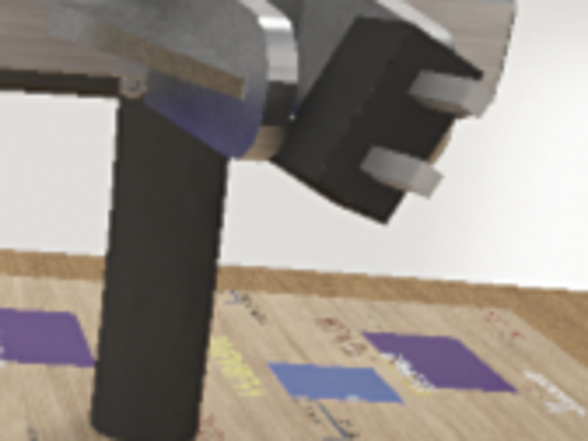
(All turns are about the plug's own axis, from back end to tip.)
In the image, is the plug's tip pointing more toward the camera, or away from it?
toward

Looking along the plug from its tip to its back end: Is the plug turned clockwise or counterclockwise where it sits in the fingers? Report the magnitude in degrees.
28 deg clockwise

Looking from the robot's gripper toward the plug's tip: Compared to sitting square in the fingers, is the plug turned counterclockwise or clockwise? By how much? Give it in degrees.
28 deg counterclockwise
